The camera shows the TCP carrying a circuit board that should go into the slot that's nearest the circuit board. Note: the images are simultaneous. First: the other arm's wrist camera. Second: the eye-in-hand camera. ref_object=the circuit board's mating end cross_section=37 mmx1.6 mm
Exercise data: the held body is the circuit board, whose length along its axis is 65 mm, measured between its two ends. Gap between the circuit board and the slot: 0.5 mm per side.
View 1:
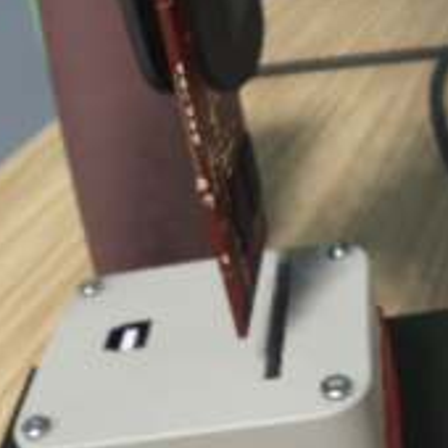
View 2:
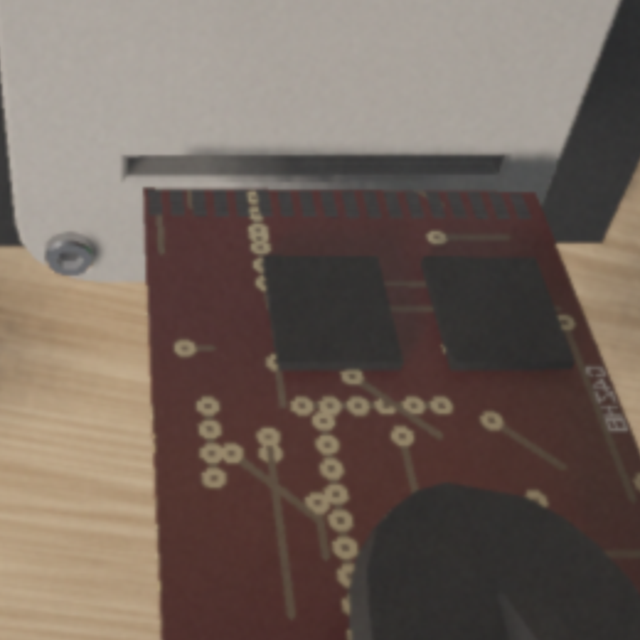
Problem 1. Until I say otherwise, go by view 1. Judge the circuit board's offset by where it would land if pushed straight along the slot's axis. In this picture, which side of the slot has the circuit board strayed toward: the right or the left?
It has strayed toward the left.
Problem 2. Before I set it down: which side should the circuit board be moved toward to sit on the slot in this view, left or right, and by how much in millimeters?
Right, 2.7 millimeters
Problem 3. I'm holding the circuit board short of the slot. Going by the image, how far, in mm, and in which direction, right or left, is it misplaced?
2.7 mm, left
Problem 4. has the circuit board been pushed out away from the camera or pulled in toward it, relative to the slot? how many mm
pushed out away from the camera, 1.4 mm
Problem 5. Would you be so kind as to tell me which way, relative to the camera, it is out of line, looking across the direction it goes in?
Away from the camera
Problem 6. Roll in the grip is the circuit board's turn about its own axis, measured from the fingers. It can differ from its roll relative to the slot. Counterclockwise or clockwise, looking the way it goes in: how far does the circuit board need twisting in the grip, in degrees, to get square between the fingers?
clockwise, 17 degrees
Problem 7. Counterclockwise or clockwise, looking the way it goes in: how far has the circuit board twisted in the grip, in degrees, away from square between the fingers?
counterclockwise, 17 degrees
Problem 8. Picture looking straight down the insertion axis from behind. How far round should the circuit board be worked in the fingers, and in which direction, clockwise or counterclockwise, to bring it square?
17° clockwise
